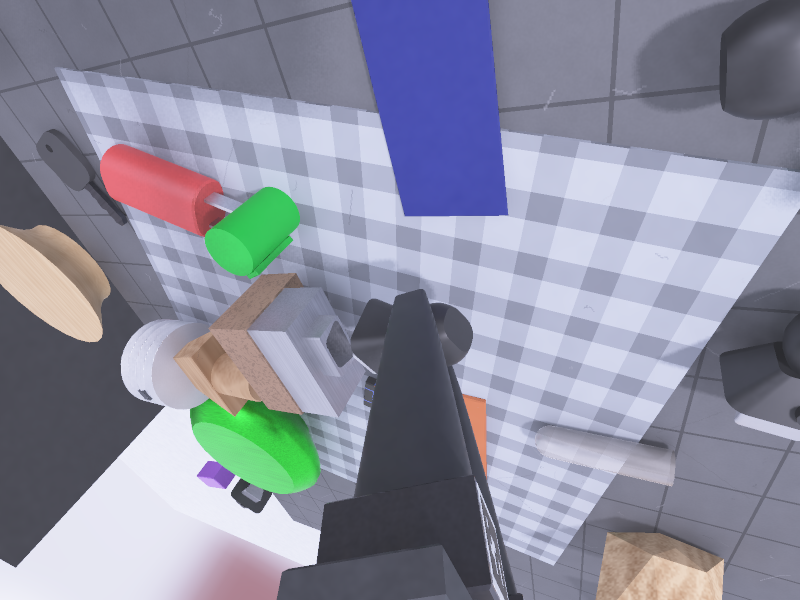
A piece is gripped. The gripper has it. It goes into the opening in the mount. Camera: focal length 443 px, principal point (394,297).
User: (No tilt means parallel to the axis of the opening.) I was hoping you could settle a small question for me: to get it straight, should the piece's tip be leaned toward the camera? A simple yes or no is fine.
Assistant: Yes
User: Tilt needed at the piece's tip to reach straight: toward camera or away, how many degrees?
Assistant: Toward, 15.5°
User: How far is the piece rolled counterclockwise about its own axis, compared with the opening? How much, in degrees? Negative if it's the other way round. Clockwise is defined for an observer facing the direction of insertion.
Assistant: 7.7
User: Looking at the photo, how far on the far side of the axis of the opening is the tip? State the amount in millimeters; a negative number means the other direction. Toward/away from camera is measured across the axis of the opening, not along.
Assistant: -5.3
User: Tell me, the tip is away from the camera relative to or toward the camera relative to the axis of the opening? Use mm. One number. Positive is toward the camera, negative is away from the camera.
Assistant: 5.3
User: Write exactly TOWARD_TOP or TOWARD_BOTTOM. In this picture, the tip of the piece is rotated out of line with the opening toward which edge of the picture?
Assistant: TOWARD_BOTTOM
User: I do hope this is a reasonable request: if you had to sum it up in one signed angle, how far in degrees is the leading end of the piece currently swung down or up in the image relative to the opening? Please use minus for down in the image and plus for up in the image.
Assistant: -13.4°
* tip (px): (367,355)
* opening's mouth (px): (339,346)
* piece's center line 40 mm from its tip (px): (448,332)
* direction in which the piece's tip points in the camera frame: [-0.69, 0.27, 0.67]
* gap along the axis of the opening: 17.7 mm
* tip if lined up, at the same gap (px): (375,348)
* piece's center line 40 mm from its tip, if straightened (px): (466,362)
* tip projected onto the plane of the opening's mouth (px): (330,352)
